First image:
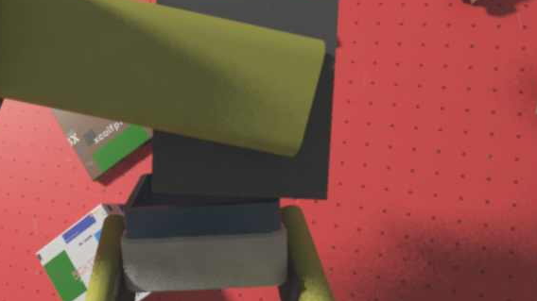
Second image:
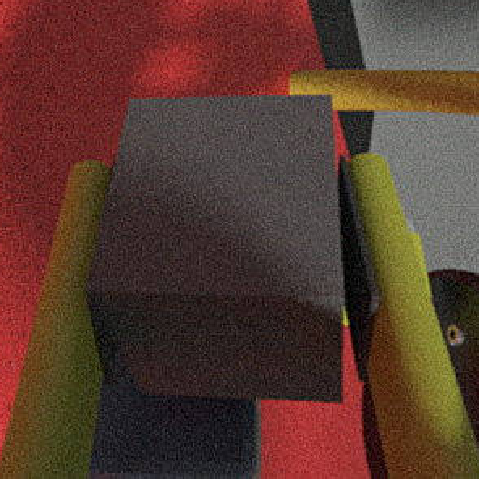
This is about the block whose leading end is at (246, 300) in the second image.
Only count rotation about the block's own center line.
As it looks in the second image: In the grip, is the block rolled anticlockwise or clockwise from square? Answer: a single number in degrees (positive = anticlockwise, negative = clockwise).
-5
